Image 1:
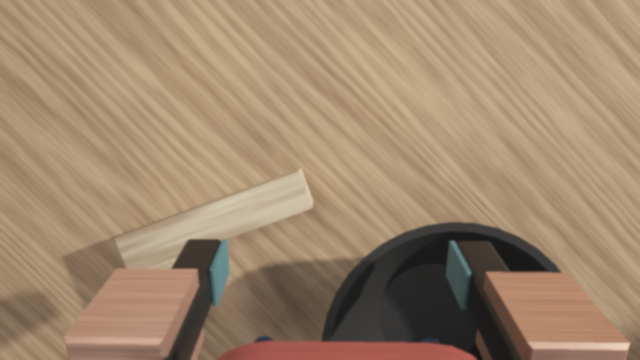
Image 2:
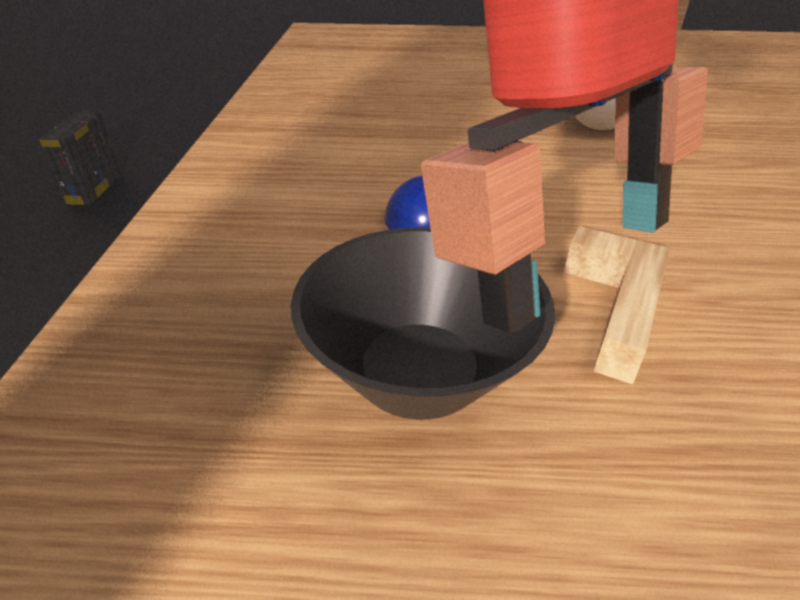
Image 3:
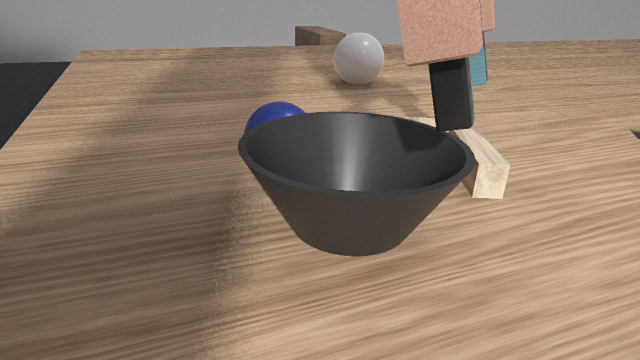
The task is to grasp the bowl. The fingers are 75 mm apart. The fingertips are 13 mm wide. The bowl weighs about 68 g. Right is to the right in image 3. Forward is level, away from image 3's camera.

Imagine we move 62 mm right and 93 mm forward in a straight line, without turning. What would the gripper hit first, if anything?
Nothing
